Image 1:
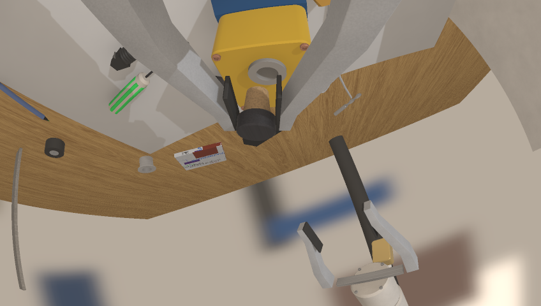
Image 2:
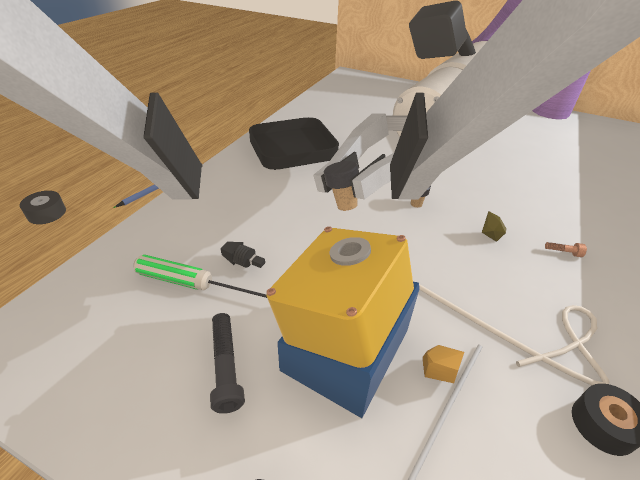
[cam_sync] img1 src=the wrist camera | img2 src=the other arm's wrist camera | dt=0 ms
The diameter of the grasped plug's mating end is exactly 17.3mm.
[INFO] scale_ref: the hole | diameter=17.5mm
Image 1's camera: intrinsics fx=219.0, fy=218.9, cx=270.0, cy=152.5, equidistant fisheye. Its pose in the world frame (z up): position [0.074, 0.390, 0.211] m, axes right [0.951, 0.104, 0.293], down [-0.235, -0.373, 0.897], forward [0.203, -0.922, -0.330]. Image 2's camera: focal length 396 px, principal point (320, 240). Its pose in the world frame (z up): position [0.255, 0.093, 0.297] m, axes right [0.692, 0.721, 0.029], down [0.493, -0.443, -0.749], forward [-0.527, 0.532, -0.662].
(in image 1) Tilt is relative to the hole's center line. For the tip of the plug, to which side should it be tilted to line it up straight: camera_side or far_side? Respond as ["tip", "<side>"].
["tip", "camera_side"]
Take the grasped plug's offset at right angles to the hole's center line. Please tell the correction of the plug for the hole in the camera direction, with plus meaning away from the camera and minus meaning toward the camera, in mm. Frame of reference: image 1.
+14.2 mm
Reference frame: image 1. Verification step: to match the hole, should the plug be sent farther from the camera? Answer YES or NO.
YES
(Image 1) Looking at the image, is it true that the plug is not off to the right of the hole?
Yes
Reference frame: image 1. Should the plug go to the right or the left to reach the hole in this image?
The right
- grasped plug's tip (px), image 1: (257, 92)
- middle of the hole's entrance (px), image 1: (267, 74)
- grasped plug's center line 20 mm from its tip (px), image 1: (256, 118)
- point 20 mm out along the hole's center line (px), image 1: (267, 95)
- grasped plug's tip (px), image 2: (347, 205)
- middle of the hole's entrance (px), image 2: (349, 248)
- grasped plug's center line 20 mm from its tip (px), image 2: (343, 180)
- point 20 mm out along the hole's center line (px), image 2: (344, 226)
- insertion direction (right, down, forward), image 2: [0.23, 0.82, 0.52]
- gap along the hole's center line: 27.4 mm
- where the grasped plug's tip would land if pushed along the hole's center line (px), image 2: (354, 236)
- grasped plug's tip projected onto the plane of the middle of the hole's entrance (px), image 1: (258, 62)
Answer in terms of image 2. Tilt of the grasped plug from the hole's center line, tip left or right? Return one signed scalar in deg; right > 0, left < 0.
-2
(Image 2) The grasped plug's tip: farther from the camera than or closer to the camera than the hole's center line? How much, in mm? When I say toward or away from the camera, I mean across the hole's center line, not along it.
14.7 mm farther
